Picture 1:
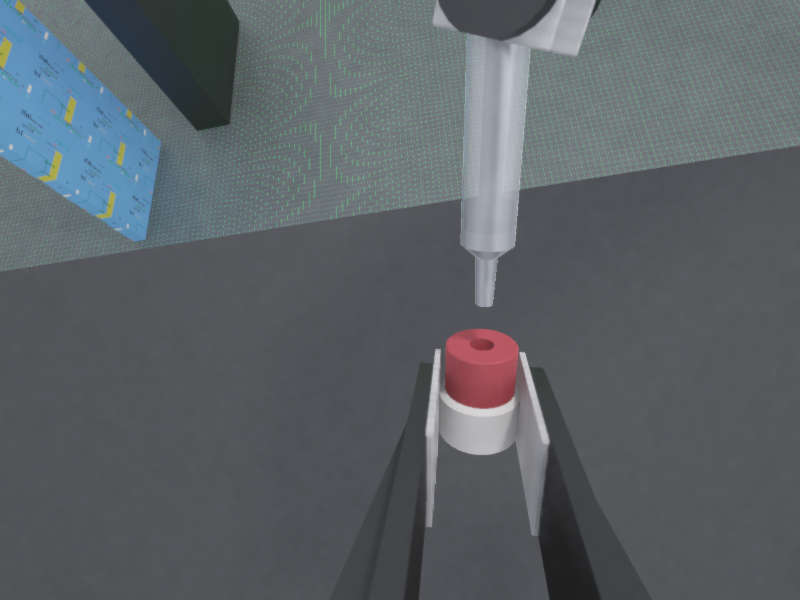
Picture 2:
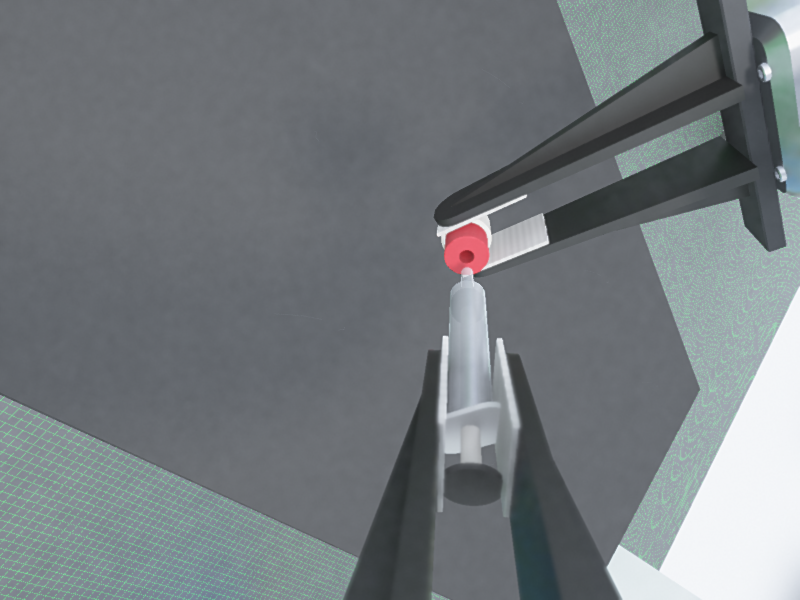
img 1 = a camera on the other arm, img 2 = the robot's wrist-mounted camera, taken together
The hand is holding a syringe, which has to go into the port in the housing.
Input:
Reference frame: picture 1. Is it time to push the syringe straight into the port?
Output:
Yes. It's lined up and straight, so guide it straight in.
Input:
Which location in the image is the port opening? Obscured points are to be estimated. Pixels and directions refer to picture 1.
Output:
(481, 344)
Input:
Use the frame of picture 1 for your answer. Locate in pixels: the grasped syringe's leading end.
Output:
(484, 303)
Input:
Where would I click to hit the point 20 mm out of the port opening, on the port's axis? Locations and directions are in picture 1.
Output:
(486, 266)
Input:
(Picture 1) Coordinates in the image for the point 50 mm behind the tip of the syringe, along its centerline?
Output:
(497, 65)
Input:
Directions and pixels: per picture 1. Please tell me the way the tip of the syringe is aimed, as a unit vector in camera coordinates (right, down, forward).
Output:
[0.02, 0.92, 0.39]
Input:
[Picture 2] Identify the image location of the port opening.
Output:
(466, 256)
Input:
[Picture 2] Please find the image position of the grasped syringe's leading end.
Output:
(466, 271)
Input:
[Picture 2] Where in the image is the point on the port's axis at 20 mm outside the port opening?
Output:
(467, 285)
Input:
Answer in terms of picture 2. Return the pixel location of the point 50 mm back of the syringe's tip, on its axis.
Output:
(469, 368)
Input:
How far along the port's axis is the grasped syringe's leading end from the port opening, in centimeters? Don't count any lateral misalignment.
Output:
1.08 cm
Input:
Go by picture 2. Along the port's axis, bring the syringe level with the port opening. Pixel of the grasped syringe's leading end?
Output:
(466, 256)
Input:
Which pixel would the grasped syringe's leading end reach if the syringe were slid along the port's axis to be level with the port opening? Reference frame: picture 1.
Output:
(481, 344)
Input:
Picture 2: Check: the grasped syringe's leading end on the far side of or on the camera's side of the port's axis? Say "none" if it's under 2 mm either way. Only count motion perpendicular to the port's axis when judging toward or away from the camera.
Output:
none
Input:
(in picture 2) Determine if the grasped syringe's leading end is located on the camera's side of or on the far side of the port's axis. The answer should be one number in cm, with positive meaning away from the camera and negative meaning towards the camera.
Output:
0.00
